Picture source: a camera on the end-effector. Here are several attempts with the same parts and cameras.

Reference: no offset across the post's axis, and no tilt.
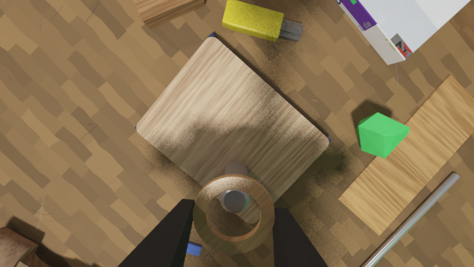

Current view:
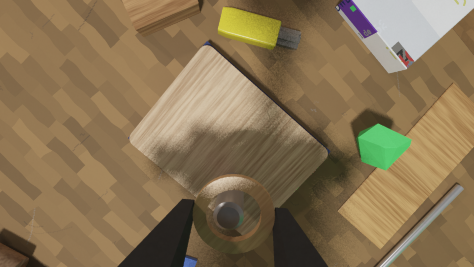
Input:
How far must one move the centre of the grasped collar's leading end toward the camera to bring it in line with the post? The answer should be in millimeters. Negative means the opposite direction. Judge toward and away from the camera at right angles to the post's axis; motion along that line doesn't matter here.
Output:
-6
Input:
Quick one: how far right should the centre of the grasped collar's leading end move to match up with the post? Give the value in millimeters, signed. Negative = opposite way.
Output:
-2
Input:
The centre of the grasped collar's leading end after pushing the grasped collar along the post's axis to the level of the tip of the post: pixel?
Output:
[234, 206]

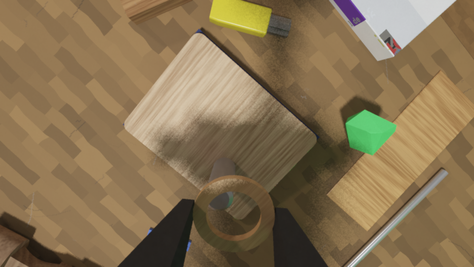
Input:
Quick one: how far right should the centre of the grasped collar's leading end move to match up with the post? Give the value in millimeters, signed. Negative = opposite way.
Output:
-9
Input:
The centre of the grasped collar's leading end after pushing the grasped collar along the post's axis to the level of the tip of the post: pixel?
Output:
[234, 199]

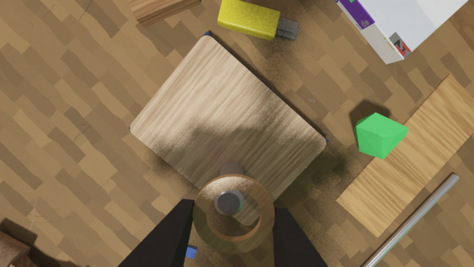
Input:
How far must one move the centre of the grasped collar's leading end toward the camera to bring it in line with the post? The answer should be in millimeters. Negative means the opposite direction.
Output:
0
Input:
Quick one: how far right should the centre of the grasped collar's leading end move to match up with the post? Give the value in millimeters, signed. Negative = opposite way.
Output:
-3
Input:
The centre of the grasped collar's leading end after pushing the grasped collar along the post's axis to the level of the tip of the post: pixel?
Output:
[234, 203]

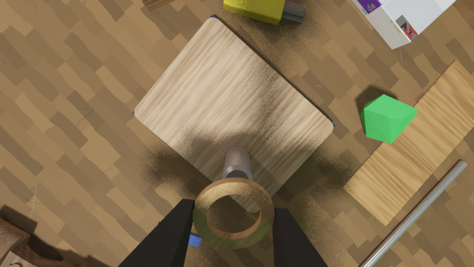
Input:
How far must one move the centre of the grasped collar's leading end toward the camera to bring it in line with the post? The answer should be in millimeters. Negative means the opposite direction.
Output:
13
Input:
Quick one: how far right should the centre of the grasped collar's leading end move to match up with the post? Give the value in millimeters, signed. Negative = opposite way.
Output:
1
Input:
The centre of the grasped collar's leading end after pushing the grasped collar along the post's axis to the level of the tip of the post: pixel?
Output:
[233, 205]

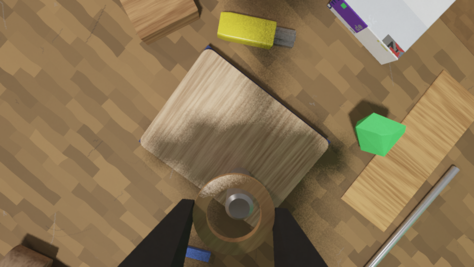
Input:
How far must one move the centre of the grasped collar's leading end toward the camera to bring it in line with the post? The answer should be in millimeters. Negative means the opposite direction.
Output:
-6
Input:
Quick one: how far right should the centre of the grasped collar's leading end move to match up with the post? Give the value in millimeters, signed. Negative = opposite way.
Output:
3
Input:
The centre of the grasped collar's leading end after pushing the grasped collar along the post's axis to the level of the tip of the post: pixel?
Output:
[234, 197]

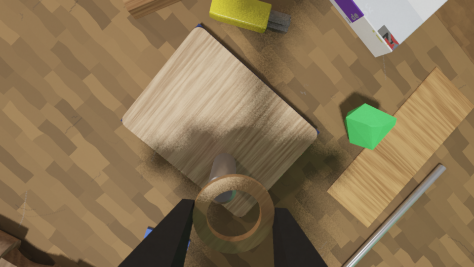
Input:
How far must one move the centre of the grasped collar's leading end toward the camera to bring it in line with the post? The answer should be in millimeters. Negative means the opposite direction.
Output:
5
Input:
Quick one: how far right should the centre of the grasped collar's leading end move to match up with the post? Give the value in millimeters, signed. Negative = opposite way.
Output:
-7
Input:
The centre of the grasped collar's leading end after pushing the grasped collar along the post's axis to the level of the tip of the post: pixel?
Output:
[233, 201]

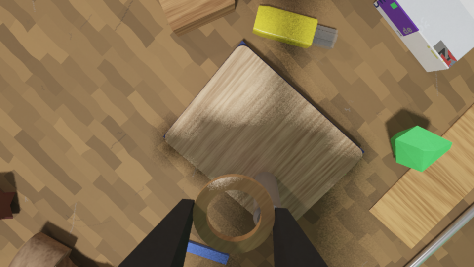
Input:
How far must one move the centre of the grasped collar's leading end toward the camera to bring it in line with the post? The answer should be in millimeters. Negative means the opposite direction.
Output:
-9
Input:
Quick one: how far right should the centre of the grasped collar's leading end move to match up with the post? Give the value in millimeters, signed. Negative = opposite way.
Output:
17
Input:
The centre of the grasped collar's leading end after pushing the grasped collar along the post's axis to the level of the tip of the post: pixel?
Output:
[235, 202]
